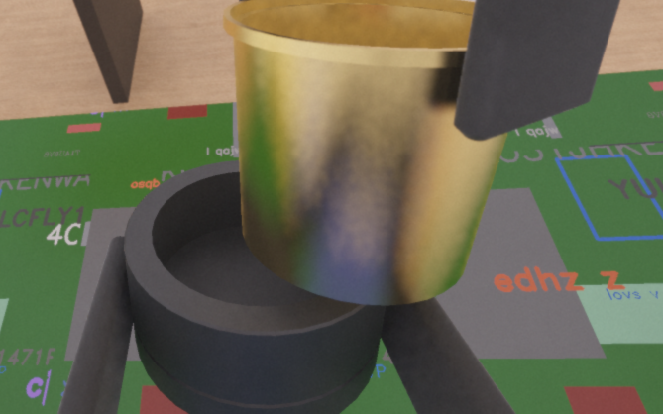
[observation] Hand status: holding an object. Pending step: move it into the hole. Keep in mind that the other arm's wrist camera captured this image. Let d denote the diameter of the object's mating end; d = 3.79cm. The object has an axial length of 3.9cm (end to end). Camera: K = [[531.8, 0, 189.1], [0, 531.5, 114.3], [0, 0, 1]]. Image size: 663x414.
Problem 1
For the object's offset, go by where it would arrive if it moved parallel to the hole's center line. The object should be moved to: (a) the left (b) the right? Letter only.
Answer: a
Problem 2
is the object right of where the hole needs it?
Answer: yes
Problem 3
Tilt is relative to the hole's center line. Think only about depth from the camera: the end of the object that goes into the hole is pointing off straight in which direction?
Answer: Toward the camera
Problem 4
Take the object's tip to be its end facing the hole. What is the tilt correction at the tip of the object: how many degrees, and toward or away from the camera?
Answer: 6° away from the camera
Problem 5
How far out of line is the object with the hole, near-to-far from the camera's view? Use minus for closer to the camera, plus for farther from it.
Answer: -3.6 mm
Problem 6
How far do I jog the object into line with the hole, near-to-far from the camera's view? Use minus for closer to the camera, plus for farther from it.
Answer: +3.6 mm
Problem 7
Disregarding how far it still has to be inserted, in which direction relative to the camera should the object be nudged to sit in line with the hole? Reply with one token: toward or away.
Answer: away
